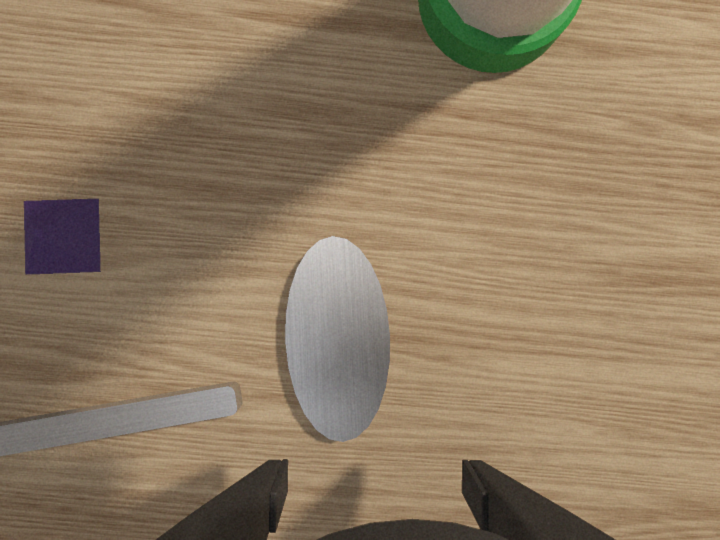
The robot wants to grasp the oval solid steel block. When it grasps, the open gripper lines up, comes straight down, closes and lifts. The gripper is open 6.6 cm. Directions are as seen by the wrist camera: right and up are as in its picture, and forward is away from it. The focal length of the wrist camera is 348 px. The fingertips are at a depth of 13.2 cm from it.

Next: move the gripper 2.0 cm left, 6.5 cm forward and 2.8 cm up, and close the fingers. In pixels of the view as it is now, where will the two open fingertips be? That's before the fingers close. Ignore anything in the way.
(276, 358) and (393, 359)

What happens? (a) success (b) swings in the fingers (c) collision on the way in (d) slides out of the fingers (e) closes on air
a

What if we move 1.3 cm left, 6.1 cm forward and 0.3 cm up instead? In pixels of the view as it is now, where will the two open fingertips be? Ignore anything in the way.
(286, 405) and (405, 405)

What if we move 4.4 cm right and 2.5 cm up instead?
(403, 408) and (575, 409)
